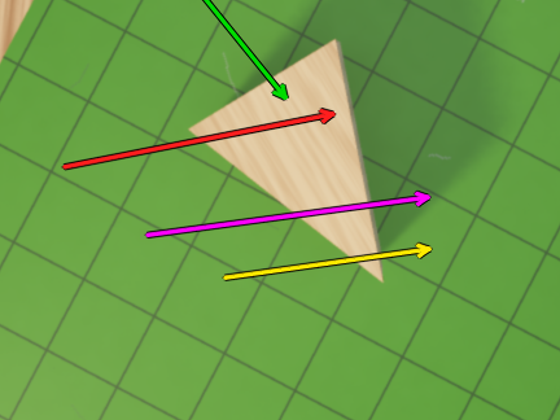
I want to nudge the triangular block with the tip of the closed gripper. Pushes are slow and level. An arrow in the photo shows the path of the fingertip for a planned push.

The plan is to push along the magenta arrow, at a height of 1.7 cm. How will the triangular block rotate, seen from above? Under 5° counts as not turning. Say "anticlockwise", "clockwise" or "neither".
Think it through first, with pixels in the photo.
The push goes from (147, 235) to (427, 197).
In the photo, it goes mostly right.
The center of mass is at (307, 144).
The push's line passes below the center of mass.
Pushing right, below the center of mass, turns it counterclockwise.
Answer: anticlockwise
